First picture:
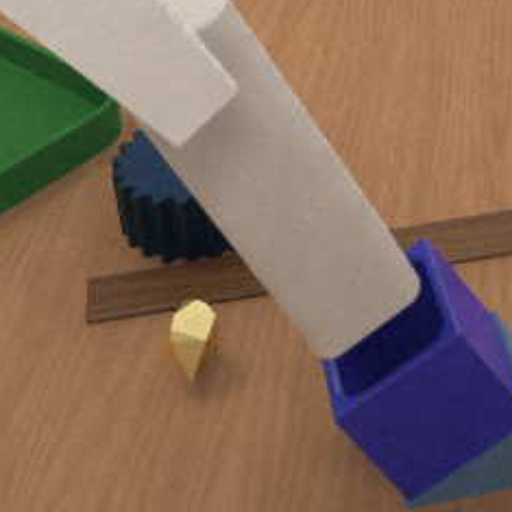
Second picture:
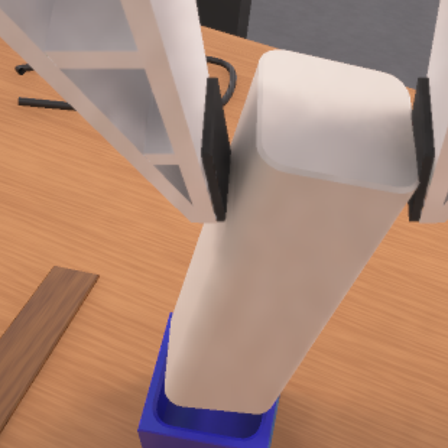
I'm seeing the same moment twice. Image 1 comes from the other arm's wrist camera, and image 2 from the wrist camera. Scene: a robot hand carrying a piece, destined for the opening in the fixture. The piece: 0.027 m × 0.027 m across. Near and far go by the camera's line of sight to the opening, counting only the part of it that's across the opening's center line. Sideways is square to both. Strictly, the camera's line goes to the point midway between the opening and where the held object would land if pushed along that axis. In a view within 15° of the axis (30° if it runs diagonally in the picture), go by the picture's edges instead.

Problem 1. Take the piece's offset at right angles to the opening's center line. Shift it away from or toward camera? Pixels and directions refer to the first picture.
Away

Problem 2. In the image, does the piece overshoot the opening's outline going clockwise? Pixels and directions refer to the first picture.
No.

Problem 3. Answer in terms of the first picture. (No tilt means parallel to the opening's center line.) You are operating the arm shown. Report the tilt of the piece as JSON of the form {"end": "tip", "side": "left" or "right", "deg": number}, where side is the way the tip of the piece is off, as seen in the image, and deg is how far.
{"end": "tip", "side": "left", "deg": 4}

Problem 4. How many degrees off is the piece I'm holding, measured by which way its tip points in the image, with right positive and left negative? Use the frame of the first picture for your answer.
-4°

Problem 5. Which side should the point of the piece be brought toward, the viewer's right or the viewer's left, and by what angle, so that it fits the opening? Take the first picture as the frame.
The viewer's right, 4°

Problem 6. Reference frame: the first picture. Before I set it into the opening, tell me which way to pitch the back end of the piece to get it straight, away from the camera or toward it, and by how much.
Away from the camera by 12°

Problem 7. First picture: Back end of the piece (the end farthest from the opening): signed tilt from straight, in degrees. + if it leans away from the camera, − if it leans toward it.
-12°
